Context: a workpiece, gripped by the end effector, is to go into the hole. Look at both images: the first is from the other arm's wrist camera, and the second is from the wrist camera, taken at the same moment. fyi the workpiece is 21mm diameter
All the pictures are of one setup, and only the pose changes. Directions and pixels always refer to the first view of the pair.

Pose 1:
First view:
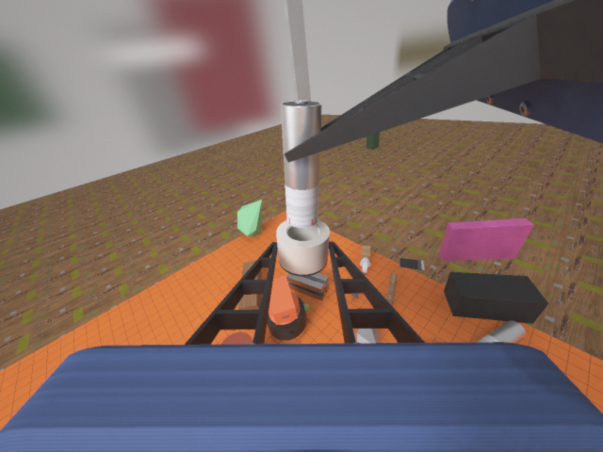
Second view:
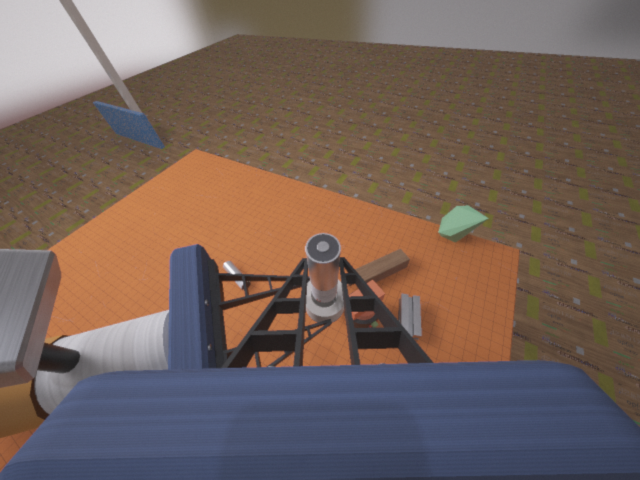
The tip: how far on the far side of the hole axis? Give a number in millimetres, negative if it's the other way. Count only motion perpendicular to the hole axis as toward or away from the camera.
0.1
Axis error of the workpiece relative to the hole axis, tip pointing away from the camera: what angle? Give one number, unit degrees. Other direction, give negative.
0
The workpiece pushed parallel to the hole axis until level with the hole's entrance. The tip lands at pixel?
(302, 230)
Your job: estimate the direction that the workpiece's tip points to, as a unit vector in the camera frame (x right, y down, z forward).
[0.01, 0.83, 0.56]
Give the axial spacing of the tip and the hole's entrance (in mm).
9.4 mm

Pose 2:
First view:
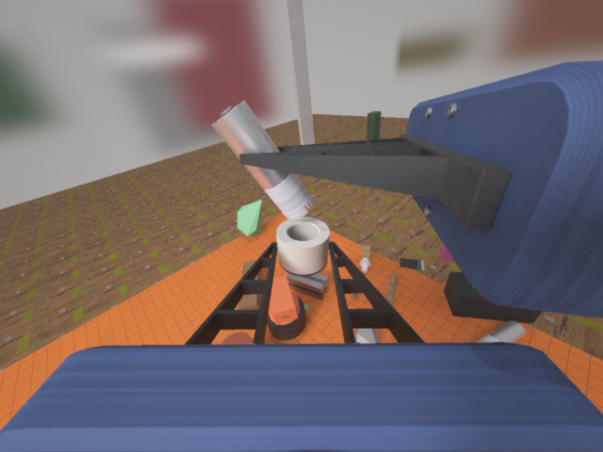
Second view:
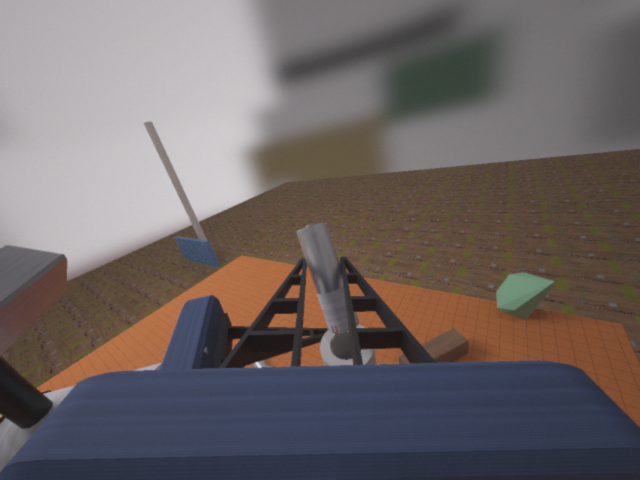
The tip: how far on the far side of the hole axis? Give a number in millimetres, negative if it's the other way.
1.4
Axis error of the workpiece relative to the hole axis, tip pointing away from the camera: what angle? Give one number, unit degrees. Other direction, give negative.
2
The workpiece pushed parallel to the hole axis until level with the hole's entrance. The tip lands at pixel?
(300, 229)
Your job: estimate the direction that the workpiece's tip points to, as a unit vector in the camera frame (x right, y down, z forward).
[0.53, 0.68, 0.51]
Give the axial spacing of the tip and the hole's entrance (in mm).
16.2 mm

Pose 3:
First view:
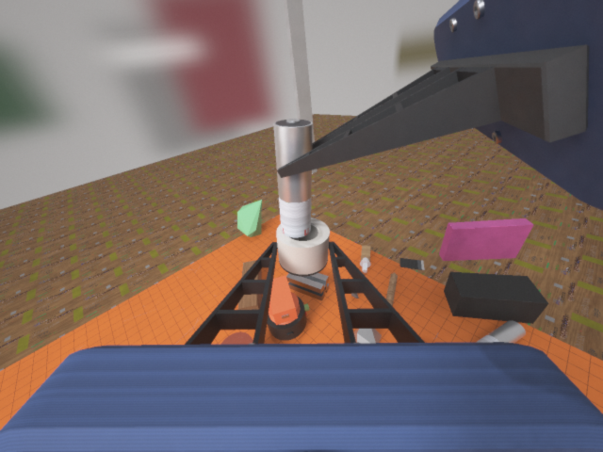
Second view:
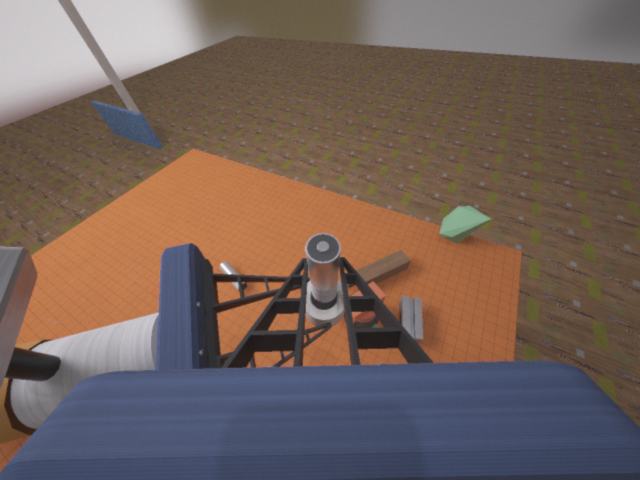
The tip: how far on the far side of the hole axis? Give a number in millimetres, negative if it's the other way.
2.0
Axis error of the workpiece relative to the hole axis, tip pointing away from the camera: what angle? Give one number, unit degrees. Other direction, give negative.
0
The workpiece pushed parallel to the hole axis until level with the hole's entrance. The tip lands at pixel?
(296, 229)
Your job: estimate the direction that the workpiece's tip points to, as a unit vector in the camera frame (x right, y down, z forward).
[0.01, 0.82, 0.57]
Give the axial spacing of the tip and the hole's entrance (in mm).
0.2 mm

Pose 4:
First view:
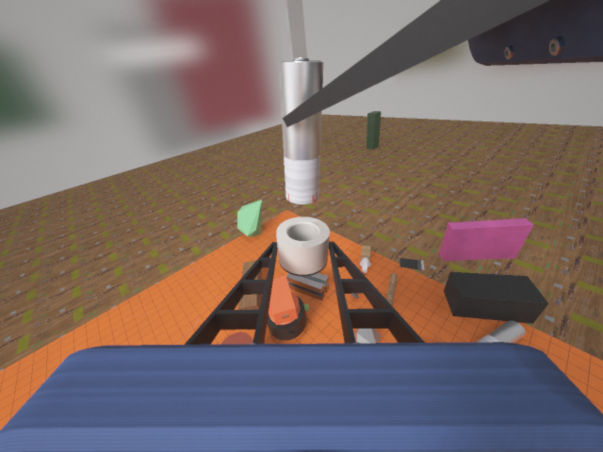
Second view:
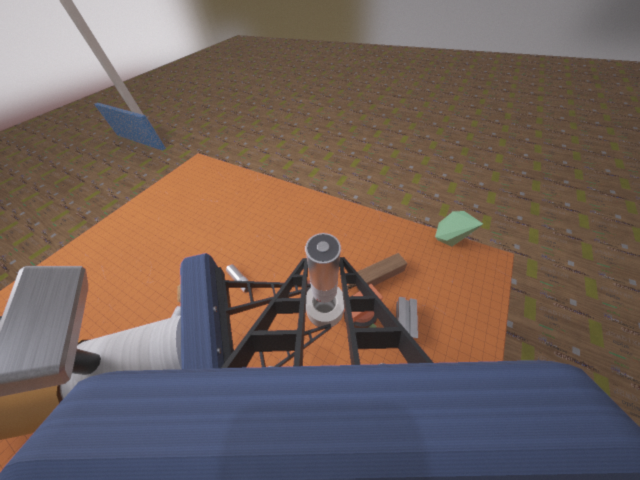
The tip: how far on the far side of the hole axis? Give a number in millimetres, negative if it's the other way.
0.0
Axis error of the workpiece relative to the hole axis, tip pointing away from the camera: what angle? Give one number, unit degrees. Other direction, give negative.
0
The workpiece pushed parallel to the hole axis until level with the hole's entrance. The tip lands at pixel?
(302, 230)
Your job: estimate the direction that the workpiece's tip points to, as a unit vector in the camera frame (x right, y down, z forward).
[0.01, 0.83, 0.56]
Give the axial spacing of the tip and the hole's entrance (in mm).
26.6 mm
